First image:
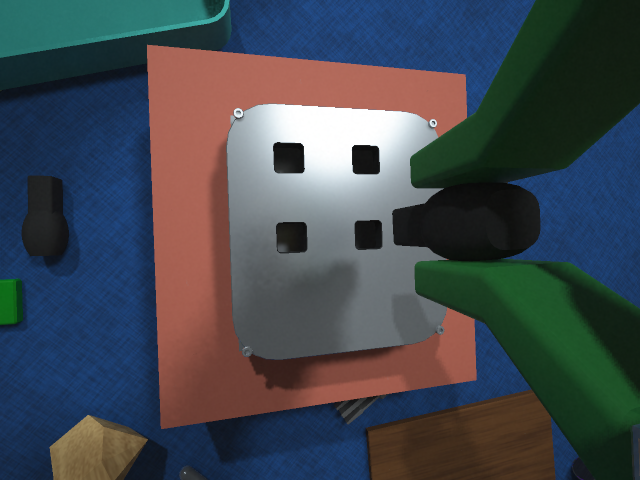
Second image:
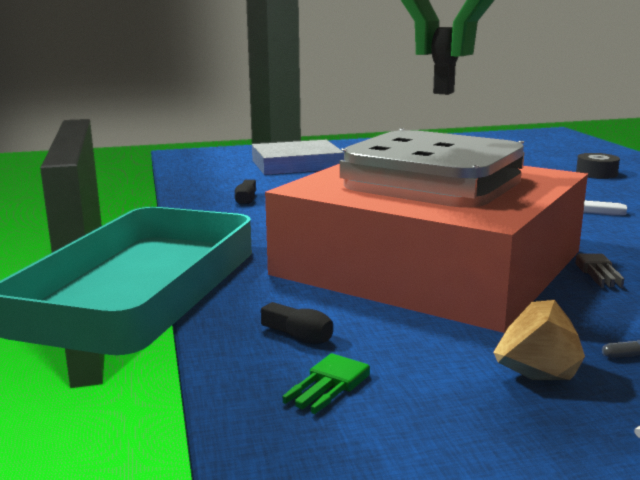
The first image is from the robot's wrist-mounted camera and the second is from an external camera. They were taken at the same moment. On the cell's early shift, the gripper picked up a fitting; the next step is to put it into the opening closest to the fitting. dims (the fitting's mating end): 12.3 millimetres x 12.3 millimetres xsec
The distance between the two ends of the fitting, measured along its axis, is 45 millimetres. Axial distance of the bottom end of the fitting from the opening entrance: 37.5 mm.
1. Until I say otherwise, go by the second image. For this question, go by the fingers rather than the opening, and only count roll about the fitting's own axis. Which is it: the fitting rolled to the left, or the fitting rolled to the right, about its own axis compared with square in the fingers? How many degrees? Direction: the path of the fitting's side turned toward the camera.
1.3° right

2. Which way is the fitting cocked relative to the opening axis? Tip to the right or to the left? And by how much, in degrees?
0.0°

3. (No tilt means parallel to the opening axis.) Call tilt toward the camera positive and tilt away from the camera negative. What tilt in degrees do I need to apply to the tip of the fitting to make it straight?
+2.1°

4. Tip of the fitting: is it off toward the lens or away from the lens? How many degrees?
Away from the lens, 2.1°

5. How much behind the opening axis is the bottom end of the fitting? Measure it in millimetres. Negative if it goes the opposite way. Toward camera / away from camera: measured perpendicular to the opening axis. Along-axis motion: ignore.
+0.6

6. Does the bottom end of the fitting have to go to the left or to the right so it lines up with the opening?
right

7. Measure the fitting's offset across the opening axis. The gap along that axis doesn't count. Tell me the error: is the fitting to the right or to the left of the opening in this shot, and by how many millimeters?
To the left, 1.9 millimeters
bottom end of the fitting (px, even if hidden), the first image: (408, 226)
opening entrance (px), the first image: (368, 234)
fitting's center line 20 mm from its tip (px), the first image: (442, 224)
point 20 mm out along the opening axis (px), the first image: (387, 233)
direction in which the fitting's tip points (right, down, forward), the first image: [-0.19, -0.01, 0.98]
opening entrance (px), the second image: (443, 144)
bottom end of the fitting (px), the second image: (443, 93)
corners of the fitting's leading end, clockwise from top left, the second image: (432, 93), (439, 91), (454, 92), (448, 95)
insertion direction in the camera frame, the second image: [0.01, 0.94, 0.33]
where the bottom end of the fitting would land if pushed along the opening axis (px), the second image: (441, 144)
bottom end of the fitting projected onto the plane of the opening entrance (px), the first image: (368, 230)

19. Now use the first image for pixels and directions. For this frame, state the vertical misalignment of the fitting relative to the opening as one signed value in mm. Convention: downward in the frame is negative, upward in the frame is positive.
+2.0 mm

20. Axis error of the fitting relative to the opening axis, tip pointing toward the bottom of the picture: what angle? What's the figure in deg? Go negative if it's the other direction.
-0.8
